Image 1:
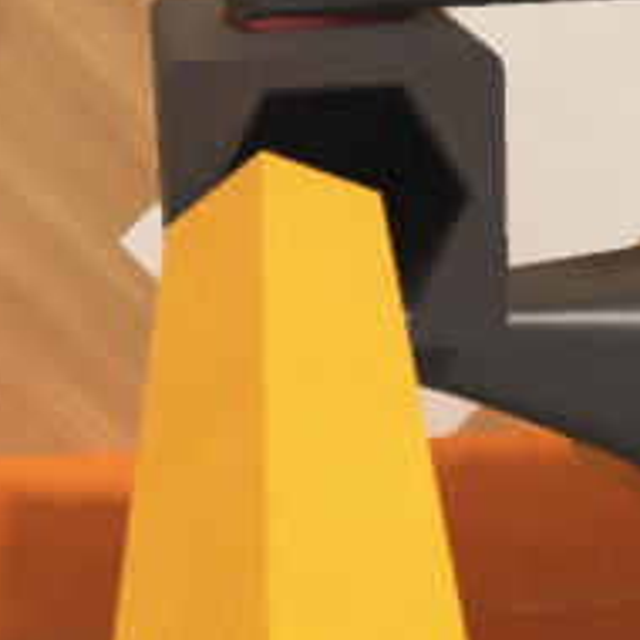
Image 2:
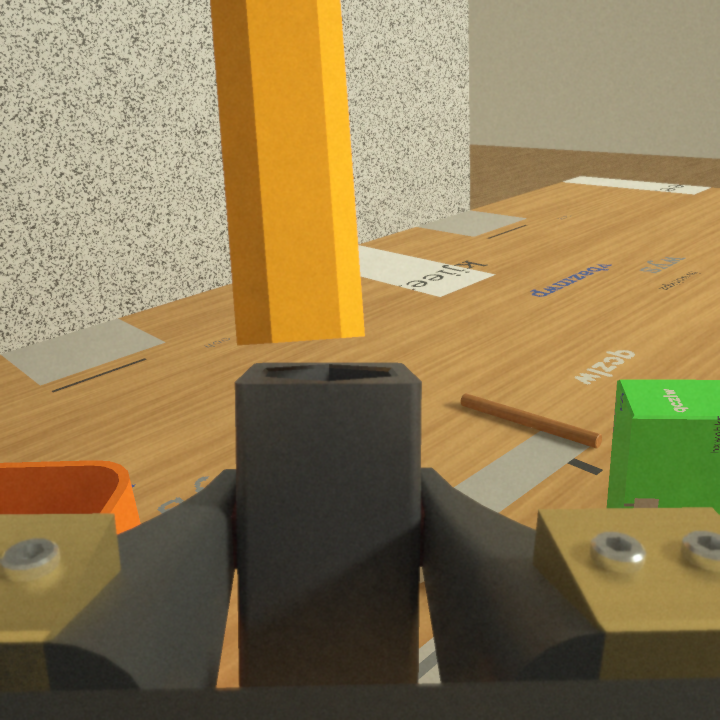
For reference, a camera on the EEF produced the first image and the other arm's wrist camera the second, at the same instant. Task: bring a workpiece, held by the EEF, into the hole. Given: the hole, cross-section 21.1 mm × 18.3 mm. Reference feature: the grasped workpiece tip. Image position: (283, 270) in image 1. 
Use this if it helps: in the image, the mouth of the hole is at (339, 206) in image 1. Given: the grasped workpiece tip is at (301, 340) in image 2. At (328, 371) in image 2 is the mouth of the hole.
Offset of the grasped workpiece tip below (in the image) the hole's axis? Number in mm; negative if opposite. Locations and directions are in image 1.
4
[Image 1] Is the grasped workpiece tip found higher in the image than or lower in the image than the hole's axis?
Lower
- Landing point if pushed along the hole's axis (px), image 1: (279, 259)
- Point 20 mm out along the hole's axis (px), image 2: (328, 232)
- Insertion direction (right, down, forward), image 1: [-0.12, -0.28, 0.95]
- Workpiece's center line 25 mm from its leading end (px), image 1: (287, 375)
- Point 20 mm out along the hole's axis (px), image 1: (365, 258)
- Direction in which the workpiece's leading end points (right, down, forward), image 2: [0.07, 1.00, 0.03]
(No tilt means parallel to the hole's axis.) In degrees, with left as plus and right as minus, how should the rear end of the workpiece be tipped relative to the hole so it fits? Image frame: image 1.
-3°
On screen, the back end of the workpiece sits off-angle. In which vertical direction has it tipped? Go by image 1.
Down
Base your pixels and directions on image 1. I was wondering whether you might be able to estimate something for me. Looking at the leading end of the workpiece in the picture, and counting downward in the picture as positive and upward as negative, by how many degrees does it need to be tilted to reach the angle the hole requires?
+4°
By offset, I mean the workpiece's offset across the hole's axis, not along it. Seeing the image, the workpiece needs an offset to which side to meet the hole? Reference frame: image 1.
The right
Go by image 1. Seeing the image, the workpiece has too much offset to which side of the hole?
The left
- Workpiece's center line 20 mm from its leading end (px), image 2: (291, 208)
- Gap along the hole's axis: 4 mm
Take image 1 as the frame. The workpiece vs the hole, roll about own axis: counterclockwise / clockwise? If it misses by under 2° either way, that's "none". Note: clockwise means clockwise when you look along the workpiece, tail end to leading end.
Clockwise
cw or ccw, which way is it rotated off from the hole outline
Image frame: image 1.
cw
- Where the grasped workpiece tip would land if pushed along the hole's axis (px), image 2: (302, 368)
